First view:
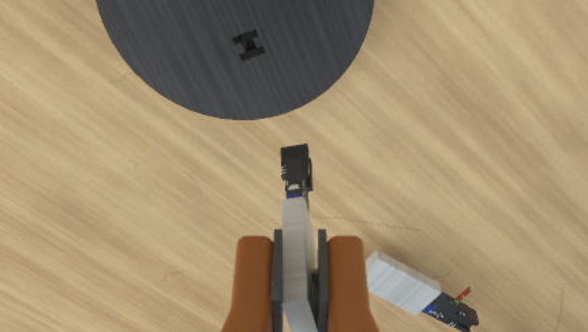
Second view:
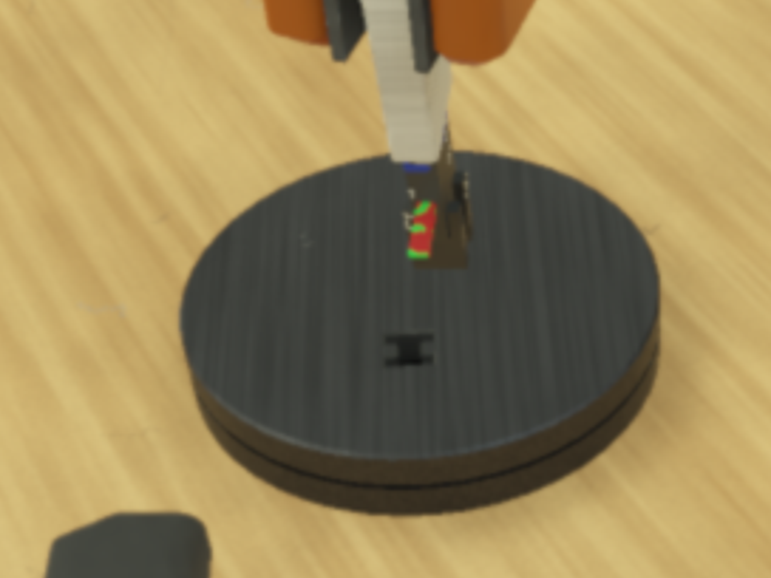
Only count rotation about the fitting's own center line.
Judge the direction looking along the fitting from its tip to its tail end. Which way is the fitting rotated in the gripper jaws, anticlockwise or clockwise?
Clockwise
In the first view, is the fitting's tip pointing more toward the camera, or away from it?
Away
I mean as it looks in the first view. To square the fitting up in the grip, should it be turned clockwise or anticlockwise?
Clockwise
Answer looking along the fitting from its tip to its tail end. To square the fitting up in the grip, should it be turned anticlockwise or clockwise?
Anticlockwise
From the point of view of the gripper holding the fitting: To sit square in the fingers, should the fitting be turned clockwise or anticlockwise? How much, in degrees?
11° clockwise
